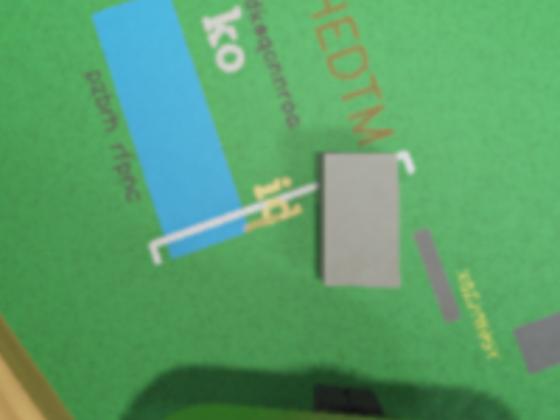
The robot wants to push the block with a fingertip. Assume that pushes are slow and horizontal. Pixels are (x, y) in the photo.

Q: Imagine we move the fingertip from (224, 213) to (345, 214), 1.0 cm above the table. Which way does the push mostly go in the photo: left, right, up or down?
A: right

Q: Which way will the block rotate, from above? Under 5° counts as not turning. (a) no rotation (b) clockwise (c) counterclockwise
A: a
